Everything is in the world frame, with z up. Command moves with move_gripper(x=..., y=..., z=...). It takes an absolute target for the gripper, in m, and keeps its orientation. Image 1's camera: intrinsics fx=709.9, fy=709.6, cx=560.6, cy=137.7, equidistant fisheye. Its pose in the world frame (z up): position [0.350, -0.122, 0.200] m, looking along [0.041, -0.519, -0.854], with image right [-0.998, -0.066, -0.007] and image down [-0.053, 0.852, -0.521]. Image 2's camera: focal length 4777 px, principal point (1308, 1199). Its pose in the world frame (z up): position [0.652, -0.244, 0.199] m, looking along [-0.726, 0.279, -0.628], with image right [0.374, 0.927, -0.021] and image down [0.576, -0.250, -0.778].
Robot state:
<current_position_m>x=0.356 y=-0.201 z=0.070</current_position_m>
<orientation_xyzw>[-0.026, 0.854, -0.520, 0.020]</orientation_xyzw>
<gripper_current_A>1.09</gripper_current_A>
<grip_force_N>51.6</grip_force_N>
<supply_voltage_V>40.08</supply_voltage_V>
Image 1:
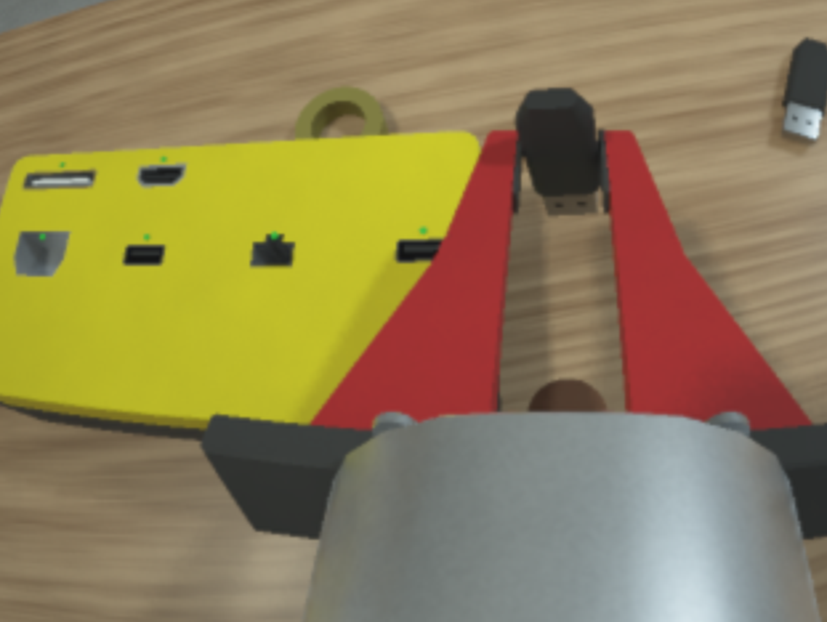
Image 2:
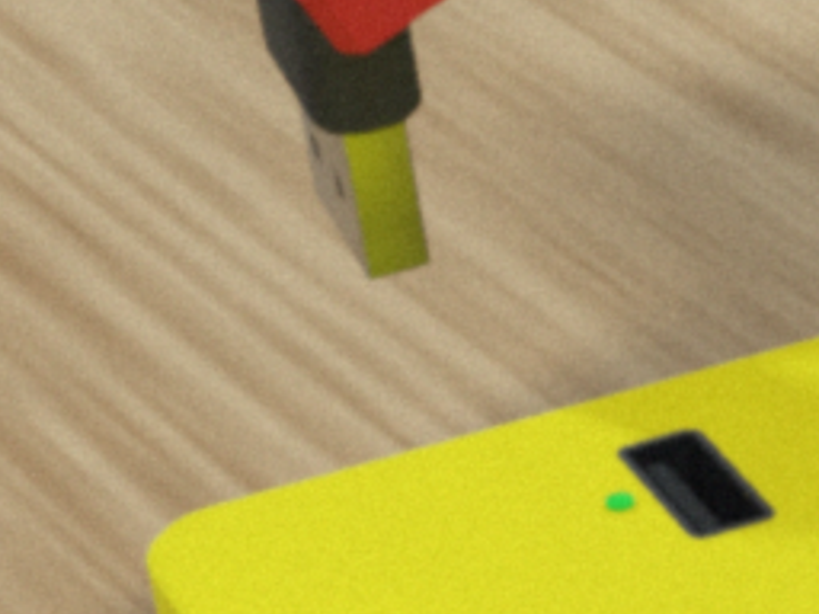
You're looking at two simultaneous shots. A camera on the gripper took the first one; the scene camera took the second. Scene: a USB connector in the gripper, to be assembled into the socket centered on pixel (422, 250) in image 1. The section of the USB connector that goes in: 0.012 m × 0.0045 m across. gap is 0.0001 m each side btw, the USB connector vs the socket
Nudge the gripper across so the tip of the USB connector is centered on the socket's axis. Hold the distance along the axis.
move_gripper(x=0.391, y=-0.189, z=0.070)
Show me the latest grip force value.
51.6 N
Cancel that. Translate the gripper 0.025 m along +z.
move_gripper(x=0.356, y=-0.201, z=0.095)
